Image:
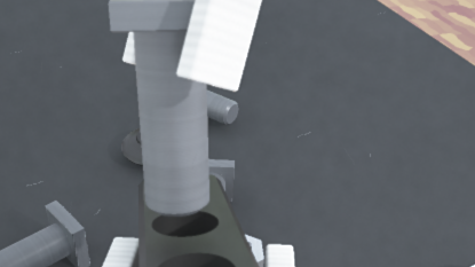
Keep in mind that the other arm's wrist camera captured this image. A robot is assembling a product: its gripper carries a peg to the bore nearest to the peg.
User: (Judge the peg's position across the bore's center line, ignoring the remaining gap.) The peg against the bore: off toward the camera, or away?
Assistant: toward the camera
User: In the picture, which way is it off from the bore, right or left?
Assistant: left
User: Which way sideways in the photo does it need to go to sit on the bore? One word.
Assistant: right
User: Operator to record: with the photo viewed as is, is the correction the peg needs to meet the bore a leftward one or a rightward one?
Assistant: Rightward
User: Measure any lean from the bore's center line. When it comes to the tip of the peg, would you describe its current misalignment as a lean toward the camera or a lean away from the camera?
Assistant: Away
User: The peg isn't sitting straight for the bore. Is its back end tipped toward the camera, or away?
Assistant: Toward
